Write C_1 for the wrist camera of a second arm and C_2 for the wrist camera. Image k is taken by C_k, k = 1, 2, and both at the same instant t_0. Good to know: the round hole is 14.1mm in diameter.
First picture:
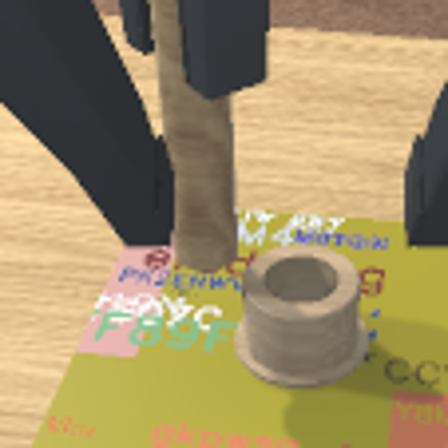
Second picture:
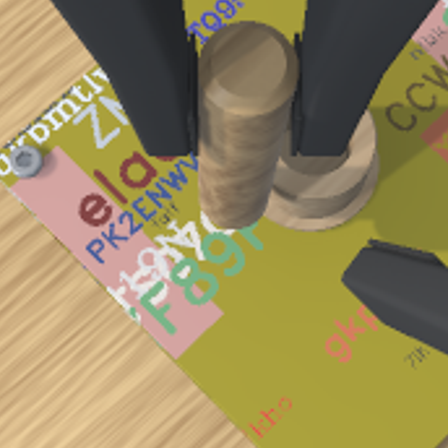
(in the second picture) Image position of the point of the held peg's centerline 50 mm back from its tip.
(245, 92)
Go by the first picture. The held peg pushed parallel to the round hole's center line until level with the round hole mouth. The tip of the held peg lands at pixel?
(208, 265)
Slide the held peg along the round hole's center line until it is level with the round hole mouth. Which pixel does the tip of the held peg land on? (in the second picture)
(233, 200)
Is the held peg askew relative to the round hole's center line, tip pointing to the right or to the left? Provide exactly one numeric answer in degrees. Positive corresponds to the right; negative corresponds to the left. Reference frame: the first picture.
-1
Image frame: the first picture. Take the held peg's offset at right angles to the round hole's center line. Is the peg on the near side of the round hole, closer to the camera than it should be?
No
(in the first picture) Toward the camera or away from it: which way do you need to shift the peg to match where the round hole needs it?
Toward
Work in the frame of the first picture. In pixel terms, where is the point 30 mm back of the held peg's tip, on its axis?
(197, 118)
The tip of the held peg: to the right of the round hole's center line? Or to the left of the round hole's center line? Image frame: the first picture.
left
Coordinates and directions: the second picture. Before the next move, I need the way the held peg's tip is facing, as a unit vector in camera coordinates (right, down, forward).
[-0.04, 0.25, 0.97]
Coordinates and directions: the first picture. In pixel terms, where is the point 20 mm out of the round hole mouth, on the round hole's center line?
(300, 188)
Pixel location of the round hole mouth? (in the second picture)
(314, 136)
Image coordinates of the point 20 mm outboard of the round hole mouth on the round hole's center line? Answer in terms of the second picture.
(322, 94)
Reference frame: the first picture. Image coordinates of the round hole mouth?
(301, 278)
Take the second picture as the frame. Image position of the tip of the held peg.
(233, 197)
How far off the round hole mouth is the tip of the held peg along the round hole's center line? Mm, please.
1.8 mm
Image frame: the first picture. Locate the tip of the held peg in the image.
(207, 257)
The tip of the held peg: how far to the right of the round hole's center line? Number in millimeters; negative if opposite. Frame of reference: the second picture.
-12.7
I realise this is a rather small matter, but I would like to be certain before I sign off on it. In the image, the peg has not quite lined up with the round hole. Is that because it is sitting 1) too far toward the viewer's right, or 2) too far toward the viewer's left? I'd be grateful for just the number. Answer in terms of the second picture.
2
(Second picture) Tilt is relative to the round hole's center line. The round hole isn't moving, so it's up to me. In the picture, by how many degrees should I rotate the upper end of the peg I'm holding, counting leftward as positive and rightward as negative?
2°
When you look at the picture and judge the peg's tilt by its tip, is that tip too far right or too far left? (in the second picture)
The tip is too far left.
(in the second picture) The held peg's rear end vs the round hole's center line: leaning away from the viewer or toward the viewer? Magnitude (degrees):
toward, 1 deg
